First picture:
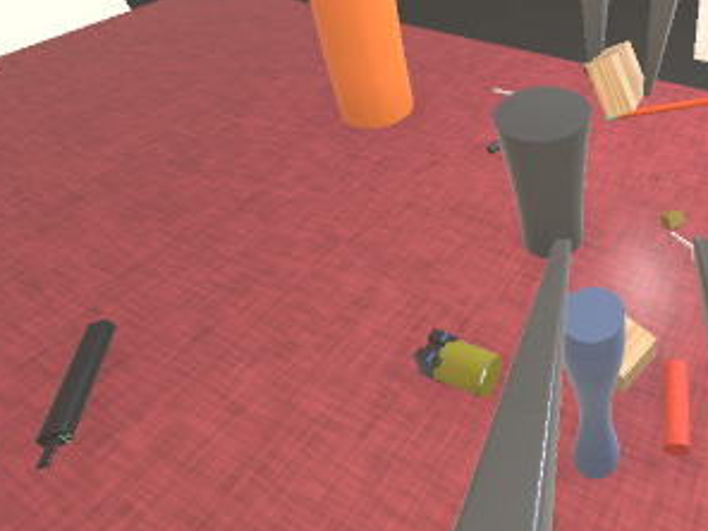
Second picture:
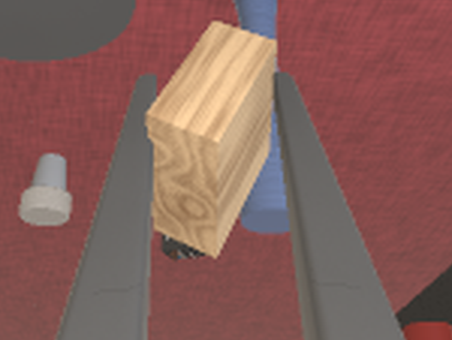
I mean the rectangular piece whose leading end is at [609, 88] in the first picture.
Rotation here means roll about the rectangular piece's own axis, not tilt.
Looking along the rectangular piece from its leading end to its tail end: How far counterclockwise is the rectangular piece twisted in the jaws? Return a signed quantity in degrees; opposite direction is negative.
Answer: 27

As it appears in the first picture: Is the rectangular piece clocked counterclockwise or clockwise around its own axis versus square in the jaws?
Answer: counterclockwise
